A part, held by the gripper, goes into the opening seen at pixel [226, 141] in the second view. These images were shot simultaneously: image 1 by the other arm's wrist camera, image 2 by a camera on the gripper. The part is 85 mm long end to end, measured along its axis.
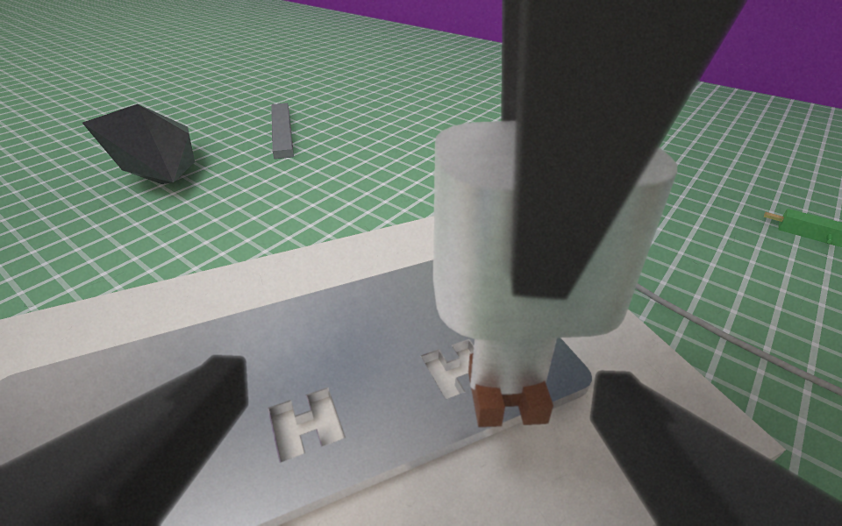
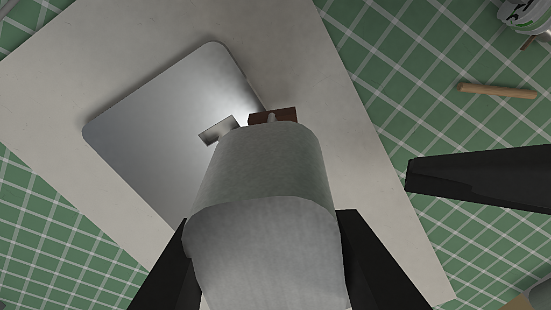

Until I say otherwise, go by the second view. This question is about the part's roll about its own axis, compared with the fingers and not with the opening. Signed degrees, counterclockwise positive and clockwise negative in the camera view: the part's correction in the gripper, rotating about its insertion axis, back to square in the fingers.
-8°
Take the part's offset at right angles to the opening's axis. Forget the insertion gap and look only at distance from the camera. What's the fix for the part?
Move it away from the camera.
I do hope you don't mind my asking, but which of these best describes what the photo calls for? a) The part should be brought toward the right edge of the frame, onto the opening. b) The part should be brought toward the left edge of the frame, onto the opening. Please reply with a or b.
b
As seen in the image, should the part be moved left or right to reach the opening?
Left
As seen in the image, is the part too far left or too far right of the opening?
Too far right
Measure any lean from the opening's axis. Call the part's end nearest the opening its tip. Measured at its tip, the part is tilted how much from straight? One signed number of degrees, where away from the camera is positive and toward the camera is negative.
-2°
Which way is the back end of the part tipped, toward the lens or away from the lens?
Away from the lens
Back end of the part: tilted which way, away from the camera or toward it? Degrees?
Away from the camera, 2°
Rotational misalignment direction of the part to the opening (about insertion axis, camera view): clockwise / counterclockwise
clockwise
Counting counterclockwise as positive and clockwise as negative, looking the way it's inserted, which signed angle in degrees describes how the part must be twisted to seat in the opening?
21°
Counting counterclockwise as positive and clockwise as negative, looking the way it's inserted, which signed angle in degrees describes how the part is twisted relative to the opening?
-21°
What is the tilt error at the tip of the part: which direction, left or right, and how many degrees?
Right, 2°
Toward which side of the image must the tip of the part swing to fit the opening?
Left
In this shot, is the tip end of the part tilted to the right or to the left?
It's tilted to the right.
